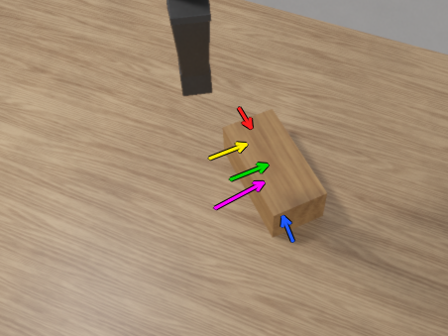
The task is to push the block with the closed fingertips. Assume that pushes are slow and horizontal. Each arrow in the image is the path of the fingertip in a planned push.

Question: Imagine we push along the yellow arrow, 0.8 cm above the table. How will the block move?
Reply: It slides, and turns clockwise by about 25° (seen from above).
